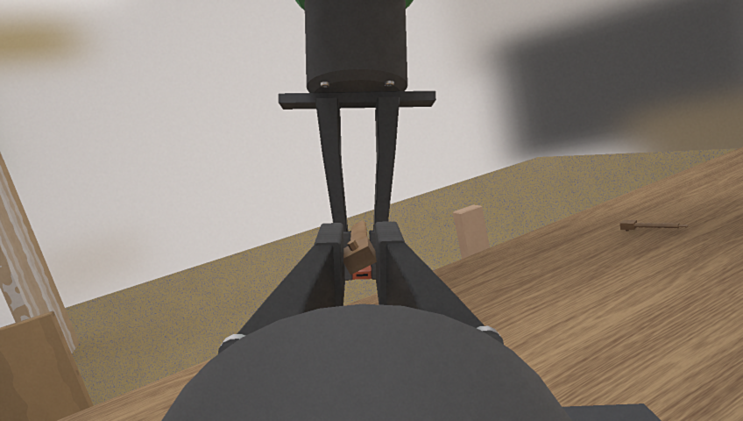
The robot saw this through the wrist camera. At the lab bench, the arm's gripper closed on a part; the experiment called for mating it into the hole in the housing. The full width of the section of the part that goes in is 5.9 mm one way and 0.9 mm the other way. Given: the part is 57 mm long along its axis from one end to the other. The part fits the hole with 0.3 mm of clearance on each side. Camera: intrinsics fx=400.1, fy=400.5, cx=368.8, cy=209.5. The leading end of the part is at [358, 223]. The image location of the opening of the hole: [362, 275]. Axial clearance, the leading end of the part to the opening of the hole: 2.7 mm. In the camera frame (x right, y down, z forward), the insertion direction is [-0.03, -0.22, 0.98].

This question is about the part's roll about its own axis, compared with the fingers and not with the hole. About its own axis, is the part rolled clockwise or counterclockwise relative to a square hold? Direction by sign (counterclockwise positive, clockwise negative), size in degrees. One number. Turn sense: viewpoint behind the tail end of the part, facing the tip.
+27
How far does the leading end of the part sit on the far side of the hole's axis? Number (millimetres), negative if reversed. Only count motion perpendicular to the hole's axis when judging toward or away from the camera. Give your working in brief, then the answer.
Tip at [358, 223], hole at [362, 275]
Gap along the axis ≈ 2.7 mm
Pushed straight in, it lands at [358, 222]
Its miss has a component of 53.3 px towards the camera
Scale that way ≈ 1.79 px/mm
Offset = 53.3 / 1.79 = 29.8 mm
=> -29.8
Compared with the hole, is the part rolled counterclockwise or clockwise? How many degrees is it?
27° counterclockwise
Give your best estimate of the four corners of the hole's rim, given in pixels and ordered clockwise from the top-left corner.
[356, 274], [367, 273], [367, 276], [356, 276]
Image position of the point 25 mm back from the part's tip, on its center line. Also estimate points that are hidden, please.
[358, 236]
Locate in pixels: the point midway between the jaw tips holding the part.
[359, 254]
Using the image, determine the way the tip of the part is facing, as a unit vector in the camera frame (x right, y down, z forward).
[-0.03, -0.22, 0.98]
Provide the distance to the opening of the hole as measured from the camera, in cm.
22.0 cm
